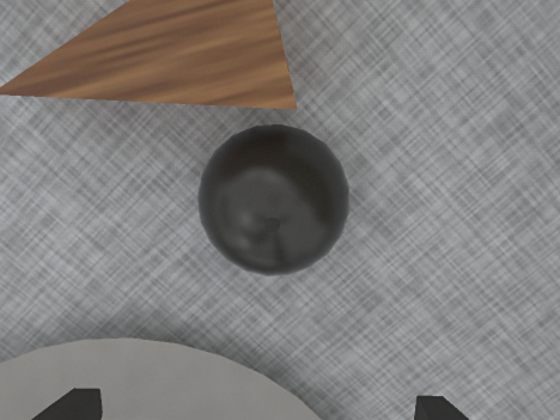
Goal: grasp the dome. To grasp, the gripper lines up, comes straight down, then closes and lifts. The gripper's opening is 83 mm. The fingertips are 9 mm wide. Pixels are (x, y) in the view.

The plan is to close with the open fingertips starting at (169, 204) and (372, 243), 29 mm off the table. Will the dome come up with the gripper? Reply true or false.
false
